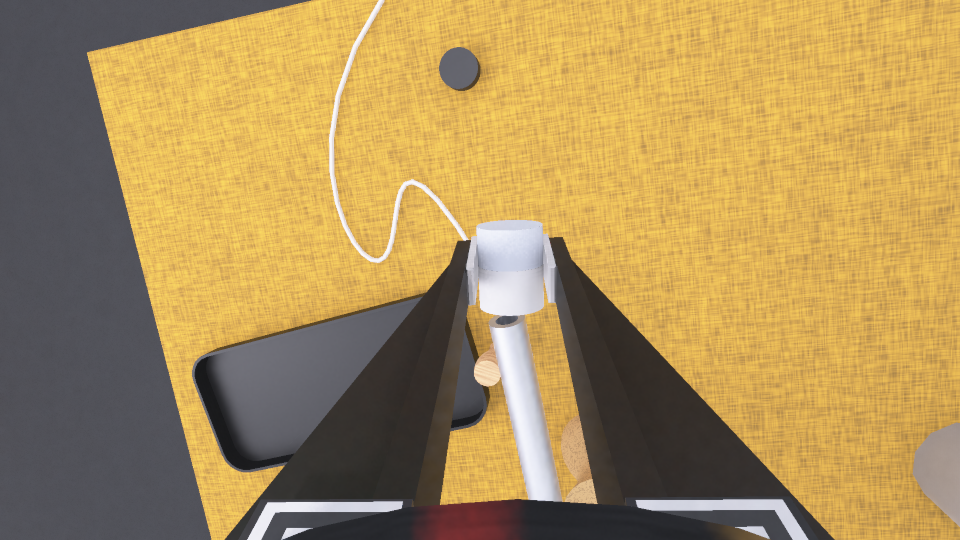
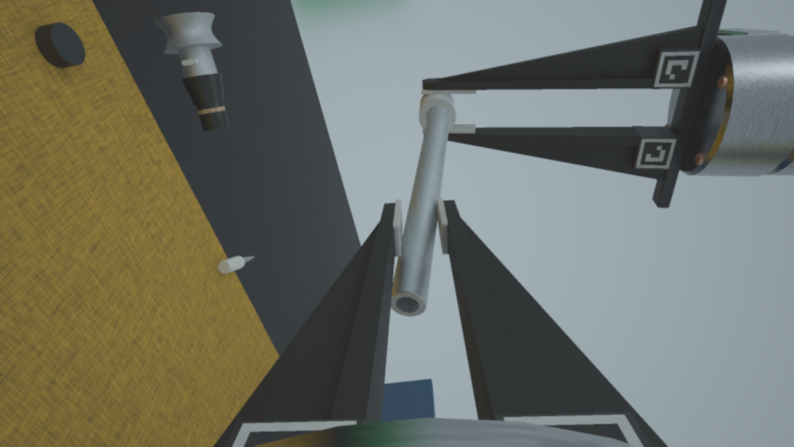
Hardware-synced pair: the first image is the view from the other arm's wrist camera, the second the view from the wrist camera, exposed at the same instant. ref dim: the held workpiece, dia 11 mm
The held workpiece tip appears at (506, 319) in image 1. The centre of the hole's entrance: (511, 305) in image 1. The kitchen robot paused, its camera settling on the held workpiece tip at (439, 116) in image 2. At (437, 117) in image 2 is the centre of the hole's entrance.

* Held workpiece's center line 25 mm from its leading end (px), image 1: (522, 392)
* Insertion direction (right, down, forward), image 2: [0.07, -0.50, 0.86]
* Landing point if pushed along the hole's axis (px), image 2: (439, 114)
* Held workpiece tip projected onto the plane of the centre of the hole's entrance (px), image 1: (506, 306)
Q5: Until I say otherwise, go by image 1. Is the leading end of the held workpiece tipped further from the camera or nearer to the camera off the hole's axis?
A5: Nearer
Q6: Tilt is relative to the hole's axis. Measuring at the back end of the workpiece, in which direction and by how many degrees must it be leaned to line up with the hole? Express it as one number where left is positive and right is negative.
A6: +9.3°
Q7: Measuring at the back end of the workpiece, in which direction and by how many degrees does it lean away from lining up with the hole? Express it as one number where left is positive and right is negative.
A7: -9.3°
